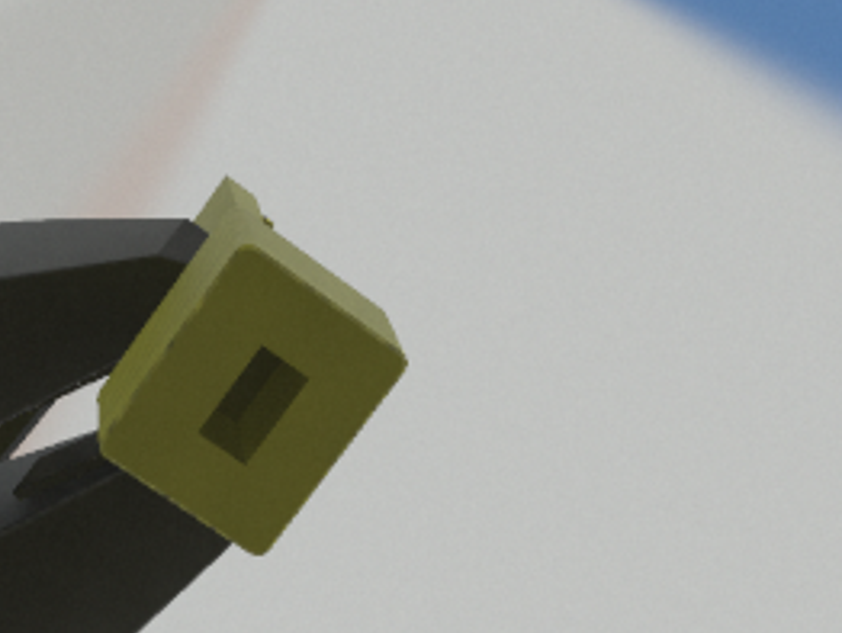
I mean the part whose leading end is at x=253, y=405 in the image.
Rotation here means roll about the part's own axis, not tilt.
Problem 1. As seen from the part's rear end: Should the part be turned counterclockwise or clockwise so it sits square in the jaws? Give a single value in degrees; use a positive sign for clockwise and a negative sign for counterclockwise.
-17
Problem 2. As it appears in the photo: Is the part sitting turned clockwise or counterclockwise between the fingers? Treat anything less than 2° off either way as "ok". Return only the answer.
counterclockwise
